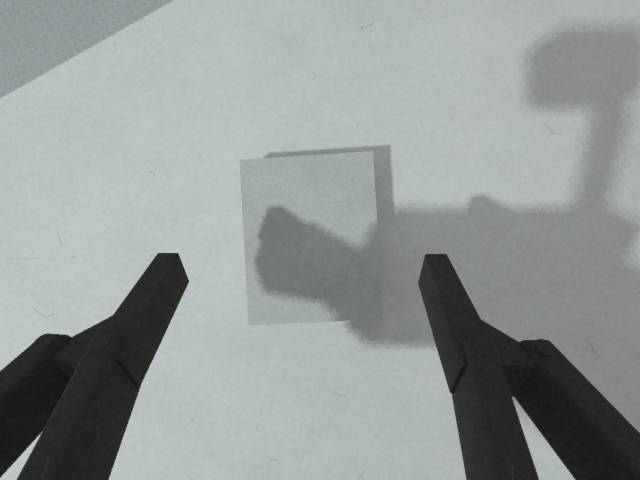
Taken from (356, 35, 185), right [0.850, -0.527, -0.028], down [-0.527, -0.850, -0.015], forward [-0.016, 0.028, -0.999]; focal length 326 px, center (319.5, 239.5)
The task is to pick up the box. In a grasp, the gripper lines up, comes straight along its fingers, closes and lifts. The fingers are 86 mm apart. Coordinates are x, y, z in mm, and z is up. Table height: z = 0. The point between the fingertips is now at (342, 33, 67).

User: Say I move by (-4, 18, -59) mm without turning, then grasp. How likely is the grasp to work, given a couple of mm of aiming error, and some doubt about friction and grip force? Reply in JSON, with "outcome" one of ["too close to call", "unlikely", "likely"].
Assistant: {"outcome": "unlikely"}

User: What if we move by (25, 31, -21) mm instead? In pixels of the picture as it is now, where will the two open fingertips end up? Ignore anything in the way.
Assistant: (217, 173) and (418, 173)

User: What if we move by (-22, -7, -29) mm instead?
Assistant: (179, 302) and (369, 303)

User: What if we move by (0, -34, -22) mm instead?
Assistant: (247, 330) and (449, 333)

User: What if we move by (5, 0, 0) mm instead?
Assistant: (196, 260) and (434, 261)

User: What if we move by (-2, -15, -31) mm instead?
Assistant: (226, 293) and (414, 294)

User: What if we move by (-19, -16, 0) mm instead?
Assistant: (162, 333) and (399, 335)
